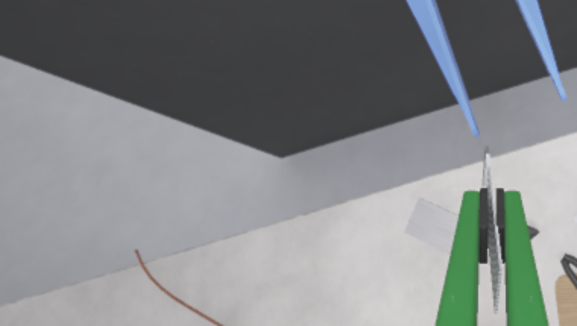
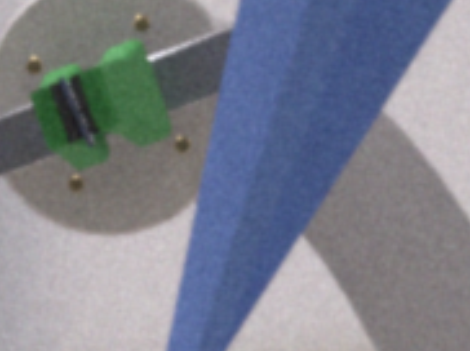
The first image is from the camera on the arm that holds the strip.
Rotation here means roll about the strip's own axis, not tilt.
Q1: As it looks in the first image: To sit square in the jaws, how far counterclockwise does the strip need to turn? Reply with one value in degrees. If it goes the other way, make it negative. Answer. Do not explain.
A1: 4.4
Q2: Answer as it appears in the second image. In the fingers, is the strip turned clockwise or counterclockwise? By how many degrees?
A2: 4.4° counterclockwise
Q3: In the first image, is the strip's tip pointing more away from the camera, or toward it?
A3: Away
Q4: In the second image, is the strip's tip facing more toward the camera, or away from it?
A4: Toward
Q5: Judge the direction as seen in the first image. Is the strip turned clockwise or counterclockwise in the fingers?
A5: Clockwise
